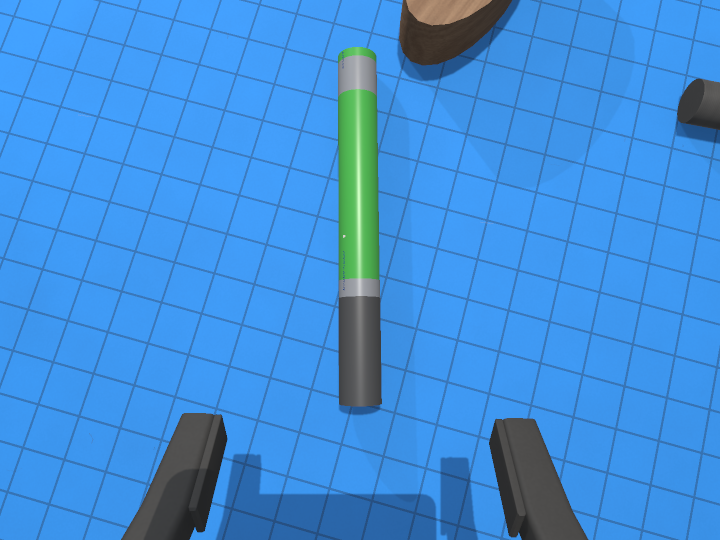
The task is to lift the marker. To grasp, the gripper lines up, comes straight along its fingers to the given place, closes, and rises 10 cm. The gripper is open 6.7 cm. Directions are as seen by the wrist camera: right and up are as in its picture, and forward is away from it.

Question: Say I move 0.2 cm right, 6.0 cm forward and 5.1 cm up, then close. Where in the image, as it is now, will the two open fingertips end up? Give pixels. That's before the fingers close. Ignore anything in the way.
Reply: [273, 238] and [456, 241]

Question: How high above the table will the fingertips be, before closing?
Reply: 2.2 cm

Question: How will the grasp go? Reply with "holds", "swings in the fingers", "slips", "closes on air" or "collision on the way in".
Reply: closes on air

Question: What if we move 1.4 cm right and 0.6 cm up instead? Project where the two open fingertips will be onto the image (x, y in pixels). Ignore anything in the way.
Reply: [282, 403] and [549, 407]

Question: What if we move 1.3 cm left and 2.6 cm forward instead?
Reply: [204, 400] and [426, 403]

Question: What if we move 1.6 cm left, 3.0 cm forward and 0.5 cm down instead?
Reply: [197, 412] and [414, 415]

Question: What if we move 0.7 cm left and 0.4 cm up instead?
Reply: [199, 410] and [465, 414]
